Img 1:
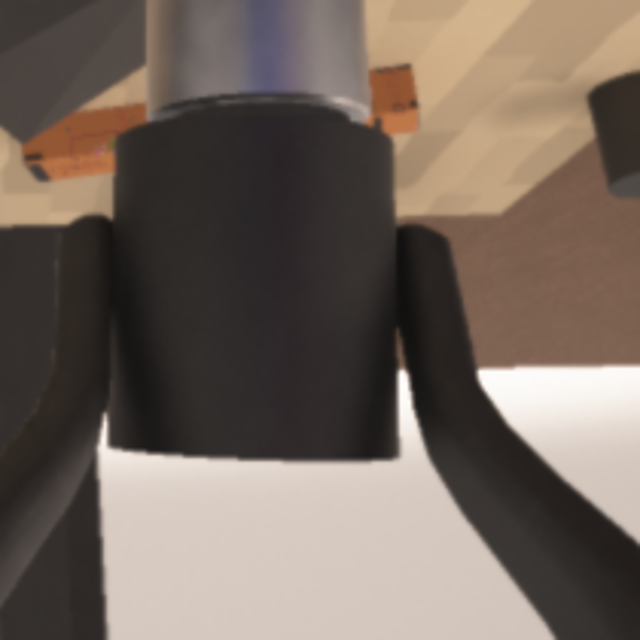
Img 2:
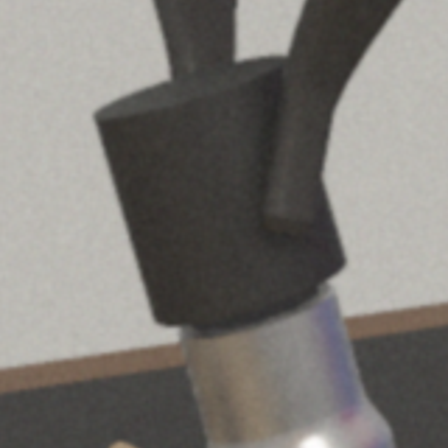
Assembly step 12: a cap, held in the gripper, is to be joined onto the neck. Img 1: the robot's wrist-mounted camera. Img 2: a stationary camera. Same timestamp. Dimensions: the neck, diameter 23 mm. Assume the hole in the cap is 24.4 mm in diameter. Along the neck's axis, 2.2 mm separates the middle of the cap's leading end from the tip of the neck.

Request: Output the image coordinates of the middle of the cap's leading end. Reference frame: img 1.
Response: (252, 142)

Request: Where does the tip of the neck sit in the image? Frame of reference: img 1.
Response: (257, 122)

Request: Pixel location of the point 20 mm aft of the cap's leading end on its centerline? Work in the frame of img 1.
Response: (251, 337)

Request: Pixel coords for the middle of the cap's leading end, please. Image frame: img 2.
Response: (251, 292)

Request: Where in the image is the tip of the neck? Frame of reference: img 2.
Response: (255, 307)

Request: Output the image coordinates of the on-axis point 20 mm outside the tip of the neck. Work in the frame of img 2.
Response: (219, 175)

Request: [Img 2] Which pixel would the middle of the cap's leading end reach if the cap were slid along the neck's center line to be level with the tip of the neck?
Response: (255, 306)

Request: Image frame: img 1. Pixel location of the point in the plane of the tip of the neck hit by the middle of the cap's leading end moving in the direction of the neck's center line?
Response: (251, 122)
